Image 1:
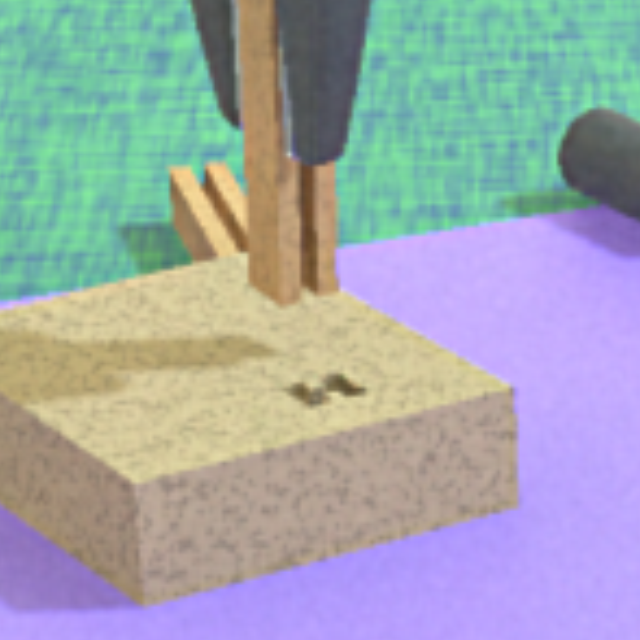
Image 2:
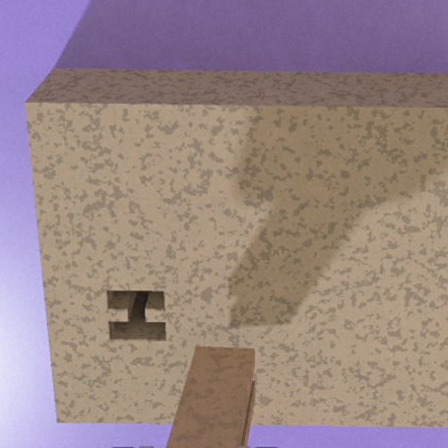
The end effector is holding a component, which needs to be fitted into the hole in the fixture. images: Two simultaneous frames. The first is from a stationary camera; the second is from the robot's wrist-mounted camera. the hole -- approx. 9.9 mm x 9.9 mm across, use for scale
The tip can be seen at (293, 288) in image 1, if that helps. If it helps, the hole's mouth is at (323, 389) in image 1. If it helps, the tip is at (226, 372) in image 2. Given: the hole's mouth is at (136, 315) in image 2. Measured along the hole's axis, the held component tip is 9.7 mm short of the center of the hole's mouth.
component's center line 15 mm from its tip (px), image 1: (290, 194)
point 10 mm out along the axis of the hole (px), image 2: (127, 348)
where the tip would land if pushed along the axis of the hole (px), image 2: (229, 339)

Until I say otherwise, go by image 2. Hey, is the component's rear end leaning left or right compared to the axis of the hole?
left
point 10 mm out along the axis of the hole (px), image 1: (320, 324)
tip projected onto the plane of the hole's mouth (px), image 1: (297, 350)

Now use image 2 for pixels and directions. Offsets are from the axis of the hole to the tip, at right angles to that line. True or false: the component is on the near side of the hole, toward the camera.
False

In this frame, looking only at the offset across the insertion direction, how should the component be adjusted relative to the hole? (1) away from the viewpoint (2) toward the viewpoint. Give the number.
2
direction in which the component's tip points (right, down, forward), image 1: [0.01, 0.86, 0.52]

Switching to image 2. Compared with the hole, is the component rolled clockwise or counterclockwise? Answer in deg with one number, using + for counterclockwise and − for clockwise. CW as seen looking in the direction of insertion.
+1
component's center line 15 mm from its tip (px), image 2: (212, 430)

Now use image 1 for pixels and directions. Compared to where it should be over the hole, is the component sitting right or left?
left

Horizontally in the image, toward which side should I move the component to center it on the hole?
The right.

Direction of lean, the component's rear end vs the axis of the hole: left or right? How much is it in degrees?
right, 1°
